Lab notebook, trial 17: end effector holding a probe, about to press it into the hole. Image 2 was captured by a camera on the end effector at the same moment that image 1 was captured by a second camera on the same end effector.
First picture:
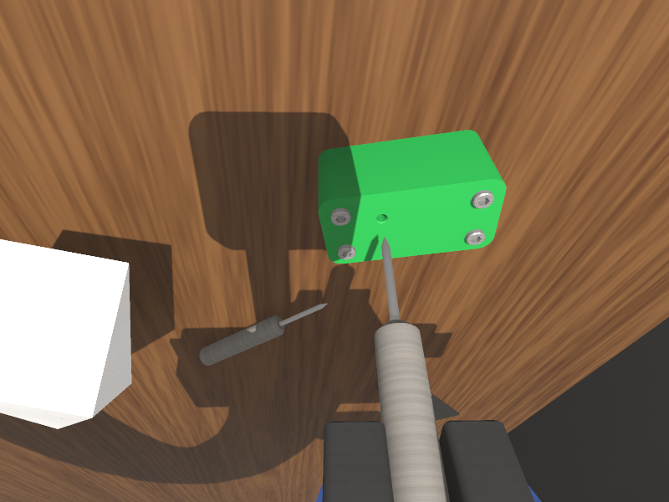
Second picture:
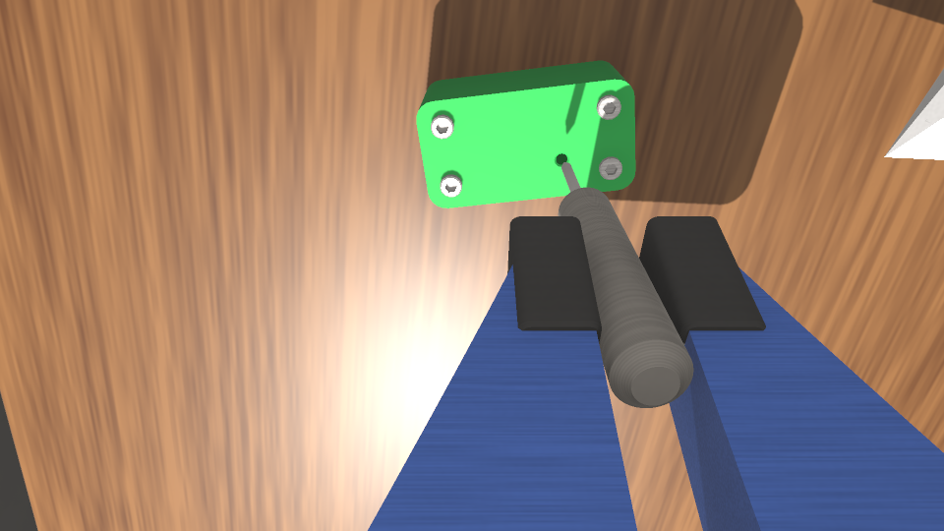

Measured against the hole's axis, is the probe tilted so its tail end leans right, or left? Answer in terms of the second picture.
right
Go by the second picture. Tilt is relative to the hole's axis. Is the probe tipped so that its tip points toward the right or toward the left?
Its tip points toward the left.
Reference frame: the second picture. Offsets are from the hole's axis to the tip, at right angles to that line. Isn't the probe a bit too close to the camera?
Yes
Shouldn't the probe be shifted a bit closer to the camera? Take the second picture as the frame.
No
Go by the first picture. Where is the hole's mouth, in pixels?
(381, 219)
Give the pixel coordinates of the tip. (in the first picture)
(384, 237)
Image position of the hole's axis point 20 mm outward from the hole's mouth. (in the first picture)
(392, 280)
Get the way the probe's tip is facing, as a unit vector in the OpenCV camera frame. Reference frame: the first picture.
[0.00, -0.74, 0.67]
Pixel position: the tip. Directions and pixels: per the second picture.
(564, 162)
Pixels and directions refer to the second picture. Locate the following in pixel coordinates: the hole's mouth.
(561, 159)
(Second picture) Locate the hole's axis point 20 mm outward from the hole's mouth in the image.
(571, 192)
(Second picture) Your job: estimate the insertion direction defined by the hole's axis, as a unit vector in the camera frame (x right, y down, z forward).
[0.03, -0.46, 0.89]
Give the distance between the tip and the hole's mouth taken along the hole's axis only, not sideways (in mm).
5.6
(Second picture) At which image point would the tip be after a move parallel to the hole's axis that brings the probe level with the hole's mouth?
(561, 154)
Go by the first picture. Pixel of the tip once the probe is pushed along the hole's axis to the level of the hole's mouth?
(381, 222)
